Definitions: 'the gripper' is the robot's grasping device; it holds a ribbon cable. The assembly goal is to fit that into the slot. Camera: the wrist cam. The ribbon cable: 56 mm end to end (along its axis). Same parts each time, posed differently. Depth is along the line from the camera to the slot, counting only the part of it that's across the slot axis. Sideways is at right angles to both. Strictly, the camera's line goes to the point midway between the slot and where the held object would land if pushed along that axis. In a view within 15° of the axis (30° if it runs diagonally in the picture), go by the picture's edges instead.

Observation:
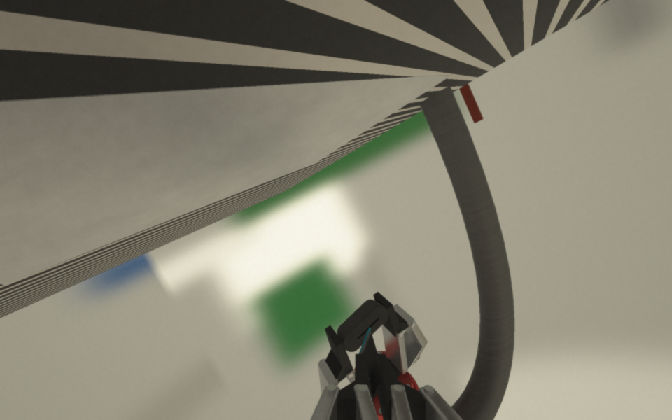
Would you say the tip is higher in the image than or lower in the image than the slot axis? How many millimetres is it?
Lower, 5.5 mm
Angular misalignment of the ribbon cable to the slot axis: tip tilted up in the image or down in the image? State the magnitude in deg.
Up, 8 deg
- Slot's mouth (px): (368, 328)
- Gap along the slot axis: 11.7 mm

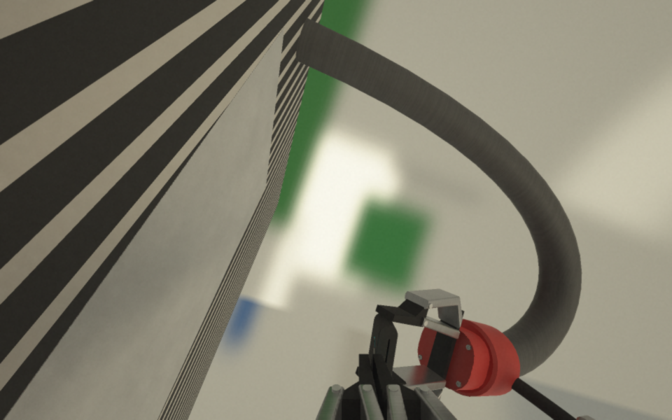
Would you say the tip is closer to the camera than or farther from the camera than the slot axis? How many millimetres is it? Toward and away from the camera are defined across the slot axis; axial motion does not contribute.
Closer, 5.4 mm
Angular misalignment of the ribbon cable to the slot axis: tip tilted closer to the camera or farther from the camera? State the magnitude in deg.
Farther, 16 deg
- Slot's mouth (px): (386, 354)
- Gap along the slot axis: 2.8 mm

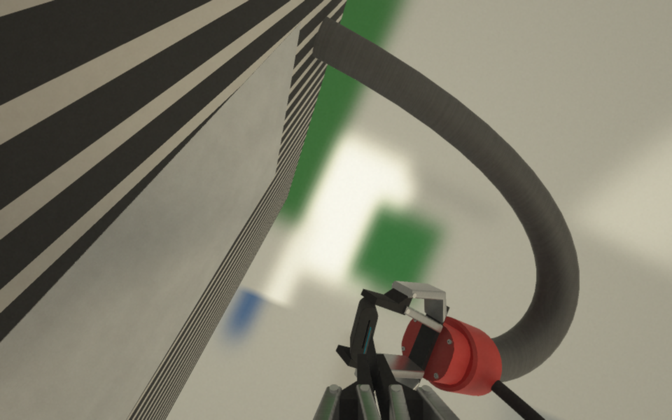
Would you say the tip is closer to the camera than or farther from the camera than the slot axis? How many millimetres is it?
Farther, 0.2 mm
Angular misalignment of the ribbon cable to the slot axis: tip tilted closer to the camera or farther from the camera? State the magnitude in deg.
0 deg
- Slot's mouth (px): (365, 334)
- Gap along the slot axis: 12.0 mm

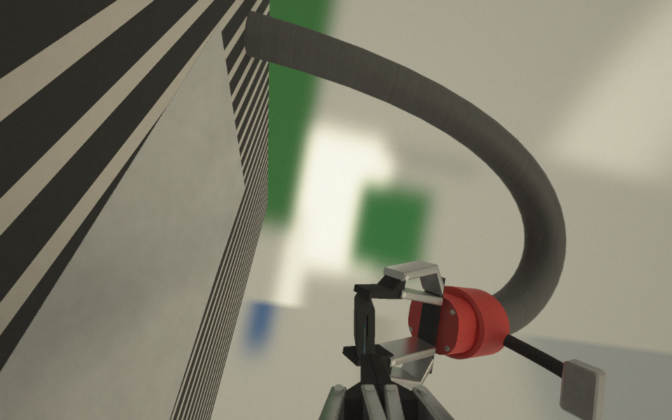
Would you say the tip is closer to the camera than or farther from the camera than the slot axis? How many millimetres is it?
Farther, 3.8 mm
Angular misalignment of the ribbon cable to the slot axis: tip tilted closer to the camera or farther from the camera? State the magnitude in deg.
0 deg
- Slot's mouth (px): (367, 330)
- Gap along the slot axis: 5.3 mm

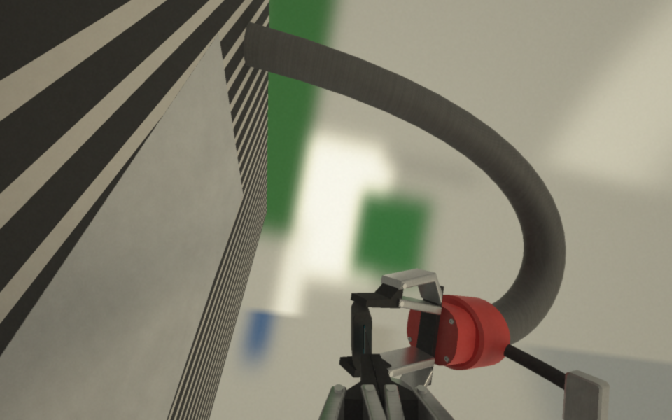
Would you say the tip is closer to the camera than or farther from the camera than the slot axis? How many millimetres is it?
0.0 mm
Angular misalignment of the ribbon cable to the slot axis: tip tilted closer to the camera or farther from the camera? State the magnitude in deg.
0 deg
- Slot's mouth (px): (364, 340)
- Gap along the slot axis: 1.2 mm

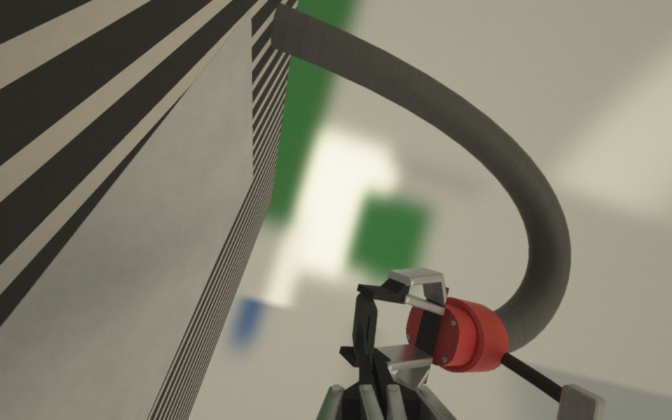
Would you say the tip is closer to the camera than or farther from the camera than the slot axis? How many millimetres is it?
Farther, 6.3 mm
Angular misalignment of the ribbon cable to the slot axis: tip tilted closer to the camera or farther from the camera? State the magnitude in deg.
Farther, 1 deg
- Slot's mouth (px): (367, 331)
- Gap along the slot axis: 1.2 mm

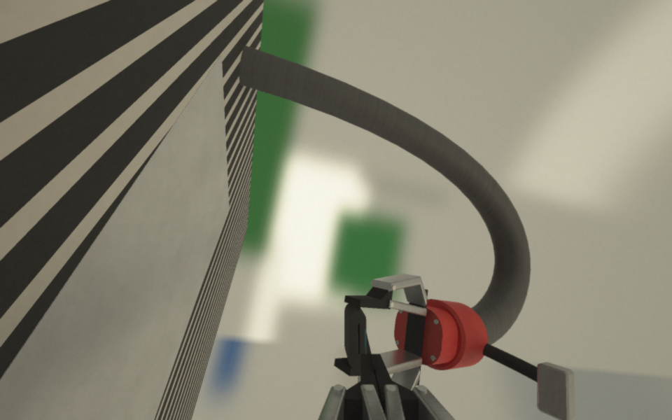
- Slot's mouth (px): (358, 338)
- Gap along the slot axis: 13.0 mm

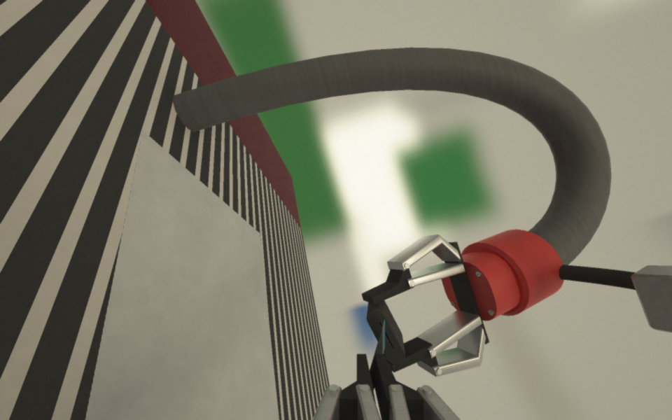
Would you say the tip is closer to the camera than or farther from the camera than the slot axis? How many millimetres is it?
Closer, 3.2 mm
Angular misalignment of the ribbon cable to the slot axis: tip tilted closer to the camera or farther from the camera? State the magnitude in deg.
Closer, 6 deg
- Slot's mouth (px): (386, 335)
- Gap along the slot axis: 2.5 mm
